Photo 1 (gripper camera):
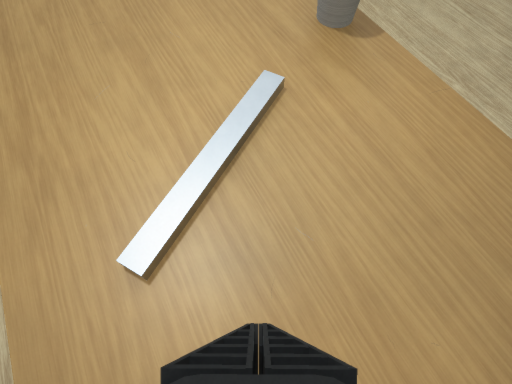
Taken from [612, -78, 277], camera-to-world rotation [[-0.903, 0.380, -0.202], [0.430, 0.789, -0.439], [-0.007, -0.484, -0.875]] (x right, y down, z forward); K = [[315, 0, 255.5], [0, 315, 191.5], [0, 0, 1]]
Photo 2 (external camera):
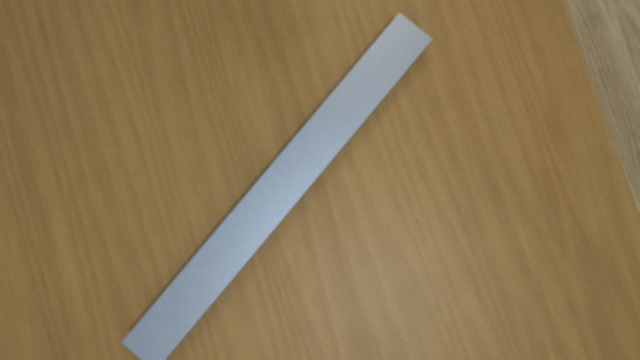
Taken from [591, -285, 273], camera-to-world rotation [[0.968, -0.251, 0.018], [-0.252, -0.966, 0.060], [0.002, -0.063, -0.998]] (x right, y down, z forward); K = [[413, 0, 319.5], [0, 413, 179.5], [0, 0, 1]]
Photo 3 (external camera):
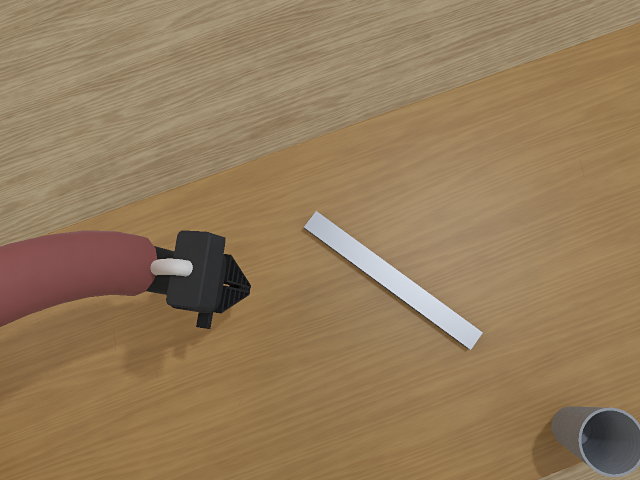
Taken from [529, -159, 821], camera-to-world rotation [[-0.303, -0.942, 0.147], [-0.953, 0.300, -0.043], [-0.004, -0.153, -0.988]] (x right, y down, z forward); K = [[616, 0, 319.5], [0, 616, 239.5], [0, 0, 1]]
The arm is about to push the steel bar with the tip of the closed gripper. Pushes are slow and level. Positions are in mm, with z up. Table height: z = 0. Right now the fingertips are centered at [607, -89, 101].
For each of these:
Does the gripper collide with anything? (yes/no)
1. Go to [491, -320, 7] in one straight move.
yes
